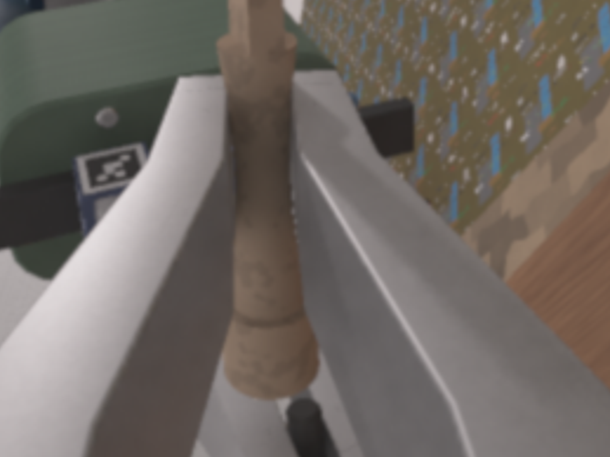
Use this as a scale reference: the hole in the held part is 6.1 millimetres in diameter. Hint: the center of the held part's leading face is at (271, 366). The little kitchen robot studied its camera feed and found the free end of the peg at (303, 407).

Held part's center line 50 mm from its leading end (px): (257, 56)
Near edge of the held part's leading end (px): (274, 401)
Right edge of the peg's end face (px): (317, 405)
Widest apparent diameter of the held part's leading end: 96 px
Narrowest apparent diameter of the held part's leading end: 67 px
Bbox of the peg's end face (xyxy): [289, 397, 317, 417]
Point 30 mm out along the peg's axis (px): (283, 229)
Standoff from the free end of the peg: 8 mm
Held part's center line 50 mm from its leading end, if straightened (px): (235, 52)
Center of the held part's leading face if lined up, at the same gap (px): (298, 363)
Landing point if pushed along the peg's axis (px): (276, 410)
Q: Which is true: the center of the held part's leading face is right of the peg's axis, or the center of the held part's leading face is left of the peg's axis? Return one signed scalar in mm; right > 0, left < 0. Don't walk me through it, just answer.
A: -4
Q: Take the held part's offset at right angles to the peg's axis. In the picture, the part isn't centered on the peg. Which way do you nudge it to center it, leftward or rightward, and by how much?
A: Rightward, 4 mm
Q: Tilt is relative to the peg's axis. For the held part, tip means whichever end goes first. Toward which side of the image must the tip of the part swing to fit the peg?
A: Right
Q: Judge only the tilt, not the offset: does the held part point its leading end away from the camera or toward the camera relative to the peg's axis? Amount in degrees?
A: Away, 3°
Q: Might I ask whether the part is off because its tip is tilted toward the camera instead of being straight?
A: No
